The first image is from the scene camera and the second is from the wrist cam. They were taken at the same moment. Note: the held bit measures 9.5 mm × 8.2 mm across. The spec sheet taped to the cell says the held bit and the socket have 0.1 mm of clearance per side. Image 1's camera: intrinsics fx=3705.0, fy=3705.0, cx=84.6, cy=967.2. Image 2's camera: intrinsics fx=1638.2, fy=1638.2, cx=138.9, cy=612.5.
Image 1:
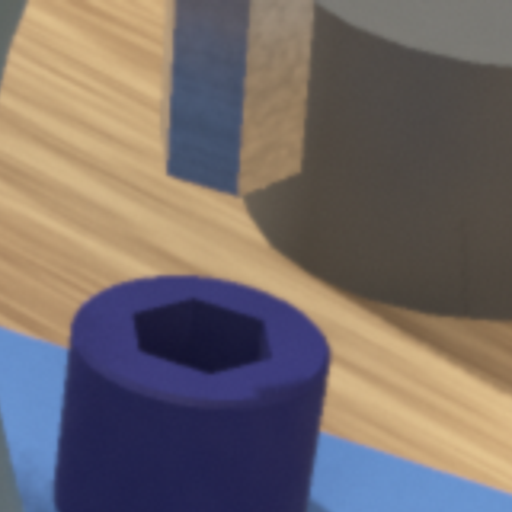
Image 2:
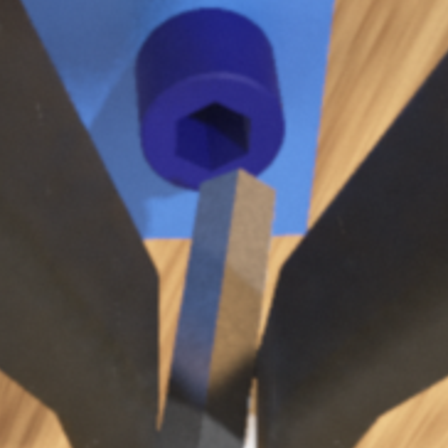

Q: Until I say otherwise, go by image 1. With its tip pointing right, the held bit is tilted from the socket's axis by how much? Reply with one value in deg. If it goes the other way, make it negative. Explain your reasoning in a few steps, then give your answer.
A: Tip at (229, 158)
10 mm back along its center line: (237, 18)
If it were straight, that would be at (249, 5)
The difference has a component of 10.1 px left
At about 16.78 px/mm, that's 10.1 / 16.78 = 0.6 mm
Its tail end leans asin(0.6 / 10) = 3° that way, so its tip points right
Answer: 3

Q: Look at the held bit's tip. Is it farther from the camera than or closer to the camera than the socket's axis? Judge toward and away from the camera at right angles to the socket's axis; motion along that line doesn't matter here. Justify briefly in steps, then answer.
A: Image 1: tip at (229, 158), socket at (201, 335)
Image 2: tip at (237, 200), socket at (213, 137)
Let g be the gap along the axis, d the offset away from image 1's camera, and s the offset to the right in image 1
s ≈ 0.2 mm
In image 1 it looks 10.9 mm out along the axis: 0.88 g + 0.48 d = 10.9
In image 2 it looks 1.8 mm across the axis (right is positive): 0.98 d + 0.21 s = 1.8
Solving: g = 11.4 mm, d = 1.8 mm
Answer: Farther

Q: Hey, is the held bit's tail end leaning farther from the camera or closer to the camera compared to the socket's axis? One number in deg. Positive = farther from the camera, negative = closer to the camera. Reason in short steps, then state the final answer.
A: Tip at (229, 158)
10 mm back along its center line: (237, 18)
If it were straight, that would be at (249, 5)
The difference has a component of 12.0 px closer to the camera
At about 6.98 px/mm, that's 12.0 / 6.98 = 1.7 mm
Its tail end leans asin(1.7 / 10) = 10° that way, so its tip points farther from the camera
Answer: -10

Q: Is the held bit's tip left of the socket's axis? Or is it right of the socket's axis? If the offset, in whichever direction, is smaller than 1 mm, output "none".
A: none
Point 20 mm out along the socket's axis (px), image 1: (242, 39)
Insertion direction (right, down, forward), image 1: [-0.10, 0.78, 0.62]
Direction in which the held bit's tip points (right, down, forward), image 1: [-0.02, 0.67, 0.74]
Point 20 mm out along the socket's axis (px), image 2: (227, 258)
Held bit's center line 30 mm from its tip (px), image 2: (208, 402)
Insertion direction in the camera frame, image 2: [-0.05, -0.81, 0.58]
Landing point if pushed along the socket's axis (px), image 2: (228, 133)
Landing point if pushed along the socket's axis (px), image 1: (206, 322)

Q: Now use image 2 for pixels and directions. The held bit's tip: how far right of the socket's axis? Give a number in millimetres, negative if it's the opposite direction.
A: 1.8
